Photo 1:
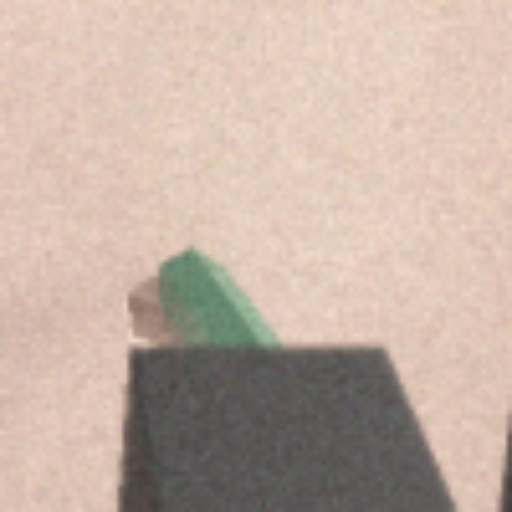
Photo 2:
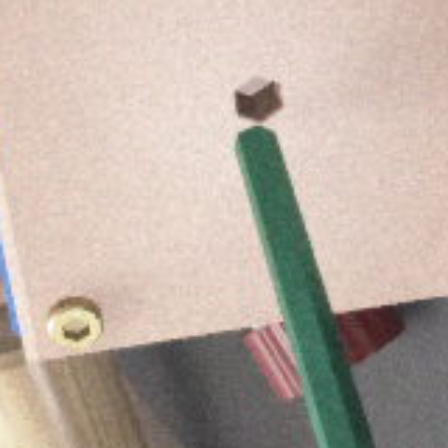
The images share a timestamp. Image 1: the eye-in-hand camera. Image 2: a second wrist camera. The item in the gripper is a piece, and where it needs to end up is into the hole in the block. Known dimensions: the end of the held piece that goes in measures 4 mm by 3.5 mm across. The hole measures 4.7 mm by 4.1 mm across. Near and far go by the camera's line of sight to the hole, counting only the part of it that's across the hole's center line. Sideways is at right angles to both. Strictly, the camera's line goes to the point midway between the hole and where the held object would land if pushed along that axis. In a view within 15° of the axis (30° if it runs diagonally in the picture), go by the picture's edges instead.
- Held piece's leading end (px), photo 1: (191, 284)
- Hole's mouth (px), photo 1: (168, 312)
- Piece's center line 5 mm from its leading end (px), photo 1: (209, 310)
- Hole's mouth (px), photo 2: (259, 100)
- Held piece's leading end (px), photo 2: (253, 138)
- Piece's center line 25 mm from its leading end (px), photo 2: (326, 380)
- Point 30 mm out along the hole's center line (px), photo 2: (351, 314)
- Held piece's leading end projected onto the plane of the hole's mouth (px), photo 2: (249, 126)
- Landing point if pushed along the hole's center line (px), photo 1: (183, 265)

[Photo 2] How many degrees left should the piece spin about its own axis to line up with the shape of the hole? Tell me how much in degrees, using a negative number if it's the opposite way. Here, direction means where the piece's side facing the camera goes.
10

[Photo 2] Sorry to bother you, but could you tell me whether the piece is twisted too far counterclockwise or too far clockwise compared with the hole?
Clockwise

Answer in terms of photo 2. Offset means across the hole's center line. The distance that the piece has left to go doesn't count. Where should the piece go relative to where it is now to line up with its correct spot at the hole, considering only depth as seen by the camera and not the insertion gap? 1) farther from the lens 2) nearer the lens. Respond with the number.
2

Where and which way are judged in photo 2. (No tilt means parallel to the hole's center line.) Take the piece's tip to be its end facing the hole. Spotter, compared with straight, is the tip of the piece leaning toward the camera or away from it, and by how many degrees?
Toward the camera, 15°

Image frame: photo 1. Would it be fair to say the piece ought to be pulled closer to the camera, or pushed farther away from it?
pushed

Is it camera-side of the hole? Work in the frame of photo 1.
Yes.
